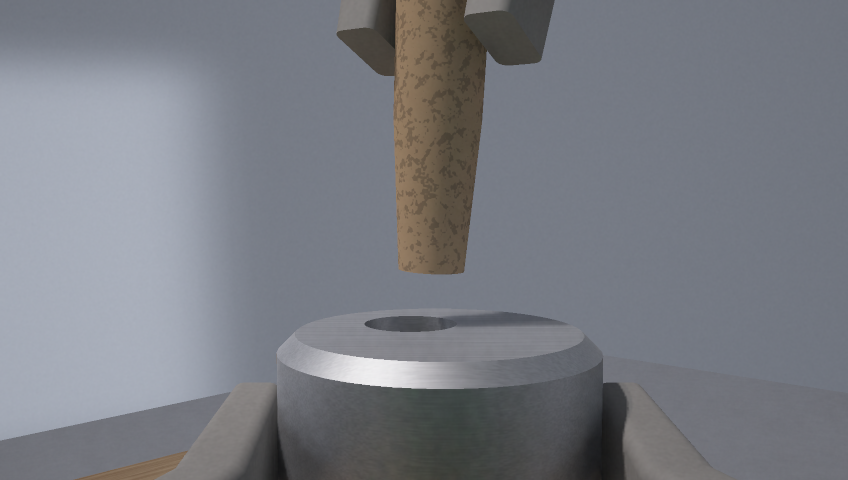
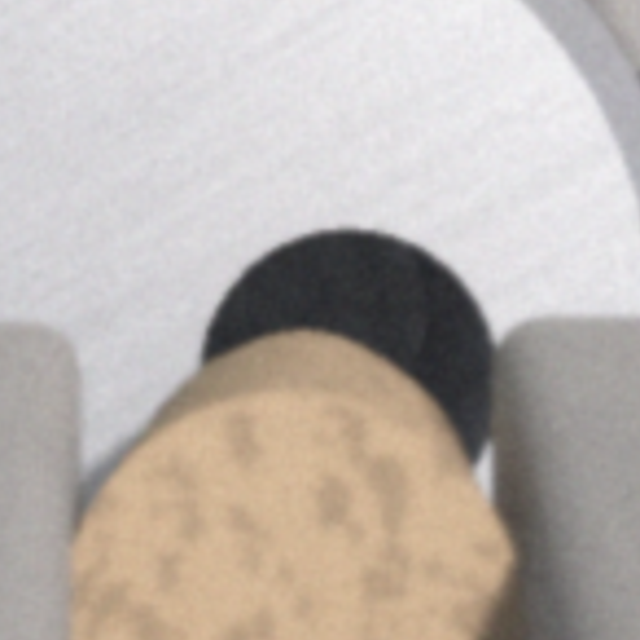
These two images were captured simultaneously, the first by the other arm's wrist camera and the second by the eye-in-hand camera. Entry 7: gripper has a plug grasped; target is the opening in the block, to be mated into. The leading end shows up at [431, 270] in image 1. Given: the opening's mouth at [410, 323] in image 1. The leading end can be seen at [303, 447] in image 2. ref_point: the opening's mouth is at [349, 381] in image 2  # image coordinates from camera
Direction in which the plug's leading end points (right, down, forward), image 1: [-0.04, 1.00, 0.08]
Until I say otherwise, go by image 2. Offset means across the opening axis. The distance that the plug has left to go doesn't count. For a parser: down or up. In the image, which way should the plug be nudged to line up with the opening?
up
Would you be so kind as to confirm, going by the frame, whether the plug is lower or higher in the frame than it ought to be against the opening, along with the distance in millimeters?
Lower, 2.0 mm
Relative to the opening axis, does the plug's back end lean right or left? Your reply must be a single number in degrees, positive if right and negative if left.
-3
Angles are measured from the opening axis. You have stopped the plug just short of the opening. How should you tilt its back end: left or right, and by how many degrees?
Right, 3°
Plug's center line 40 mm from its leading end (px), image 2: [293, 606]
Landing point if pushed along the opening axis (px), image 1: [431, 322]
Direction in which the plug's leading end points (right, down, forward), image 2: [0.05, 0.09, 0.99]
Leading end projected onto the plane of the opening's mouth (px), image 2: [296, 427]
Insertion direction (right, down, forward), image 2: [0.01, 0.10, 1.00]
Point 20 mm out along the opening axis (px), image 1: [410, 186]
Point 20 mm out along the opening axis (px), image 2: [375, 432]
